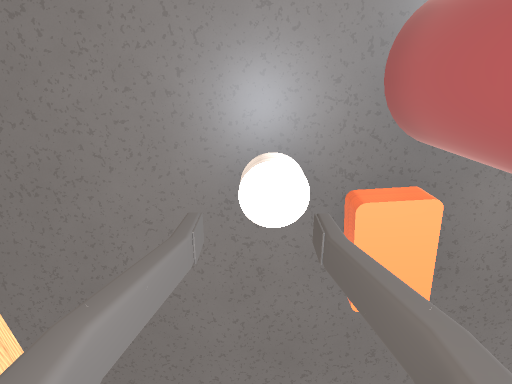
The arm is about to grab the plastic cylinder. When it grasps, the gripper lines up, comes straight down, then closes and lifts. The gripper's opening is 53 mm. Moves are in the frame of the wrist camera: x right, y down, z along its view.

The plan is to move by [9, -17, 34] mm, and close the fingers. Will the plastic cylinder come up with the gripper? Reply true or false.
true

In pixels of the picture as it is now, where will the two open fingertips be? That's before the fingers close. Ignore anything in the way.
[229, 191] and [318, 192]
